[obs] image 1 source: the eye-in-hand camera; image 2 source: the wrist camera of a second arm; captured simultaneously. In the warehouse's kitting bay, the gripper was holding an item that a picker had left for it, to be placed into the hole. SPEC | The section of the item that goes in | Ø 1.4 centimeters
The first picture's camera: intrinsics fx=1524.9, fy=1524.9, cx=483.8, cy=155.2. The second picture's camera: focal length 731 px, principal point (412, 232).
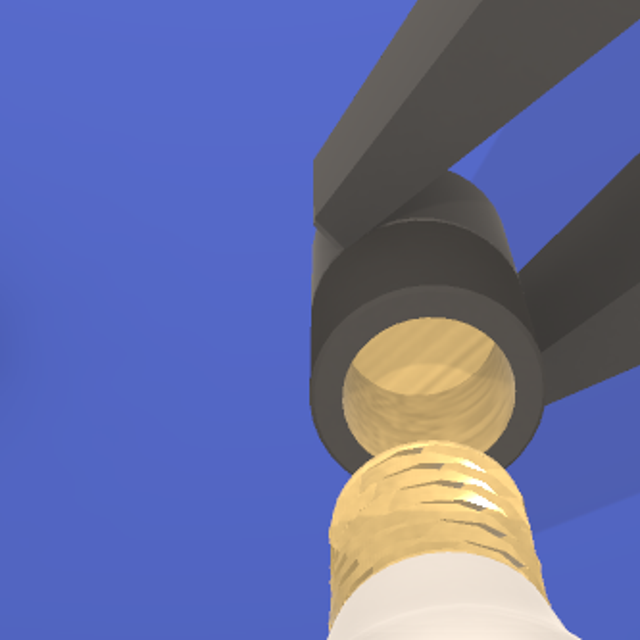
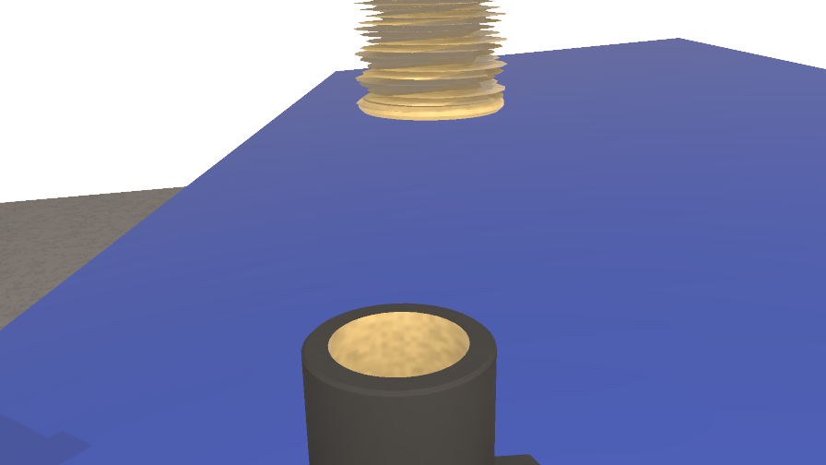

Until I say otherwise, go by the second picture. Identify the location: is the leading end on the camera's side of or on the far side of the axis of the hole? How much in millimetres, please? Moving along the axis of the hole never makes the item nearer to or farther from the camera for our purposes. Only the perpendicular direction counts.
0.7 mm to the camera's side

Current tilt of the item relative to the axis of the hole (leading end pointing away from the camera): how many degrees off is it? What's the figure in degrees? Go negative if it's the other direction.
0

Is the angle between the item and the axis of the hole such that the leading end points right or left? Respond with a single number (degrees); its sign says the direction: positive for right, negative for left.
0
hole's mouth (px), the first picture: (429, 396)
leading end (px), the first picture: (428, 523)
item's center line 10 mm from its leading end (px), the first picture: (438, 610)
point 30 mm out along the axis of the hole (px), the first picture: (458, 610)
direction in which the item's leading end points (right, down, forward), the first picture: [-0.10, -0.33, 0.94]
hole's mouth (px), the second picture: (398, 341)
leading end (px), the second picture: (431, 108)
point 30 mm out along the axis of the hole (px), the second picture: (391, 46)
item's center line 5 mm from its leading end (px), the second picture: (430, 53)
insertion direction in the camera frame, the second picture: [0.02, 0.95, 0.32]
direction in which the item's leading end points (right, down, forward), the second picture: [0.02, 0.95, 0.32]
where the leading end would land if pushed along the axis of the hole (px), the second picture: (433, 344)
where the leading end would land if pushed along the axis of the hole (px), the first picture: (409, 362)
